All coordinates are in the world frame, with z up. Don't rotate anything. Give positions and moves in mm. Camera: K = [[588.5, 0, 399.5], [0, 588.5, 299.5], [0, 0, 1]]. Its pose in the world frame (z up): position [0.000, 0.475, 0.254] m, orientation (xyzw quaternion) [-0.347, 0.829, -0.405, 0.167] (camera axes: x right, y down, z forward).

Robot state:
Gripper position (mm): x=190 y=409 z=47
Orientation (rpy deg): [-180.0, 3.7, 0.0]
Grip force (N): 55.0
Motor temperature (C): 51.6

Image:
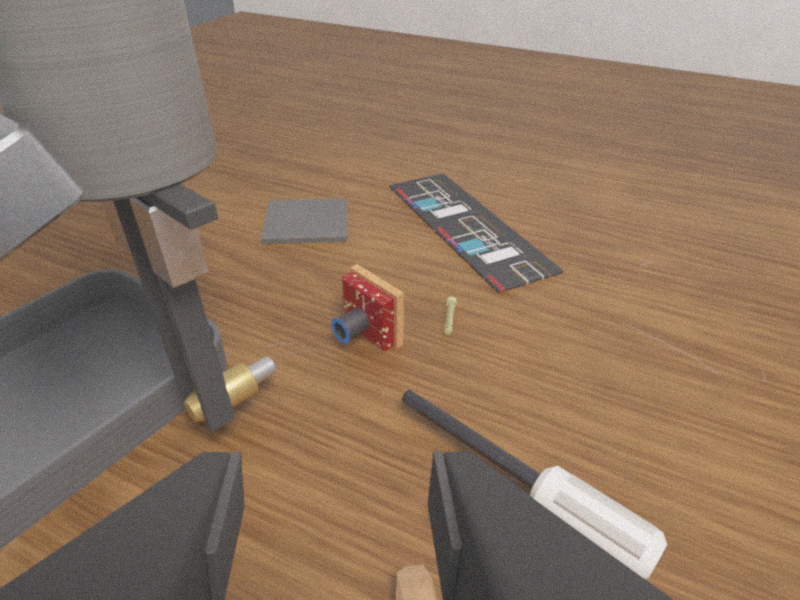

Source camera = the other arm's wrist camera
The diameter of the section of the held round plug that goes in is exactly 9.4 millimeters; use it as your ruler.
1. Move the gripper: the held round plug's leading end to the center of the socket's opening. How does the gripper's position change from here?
x=0 y=-43 z=-5
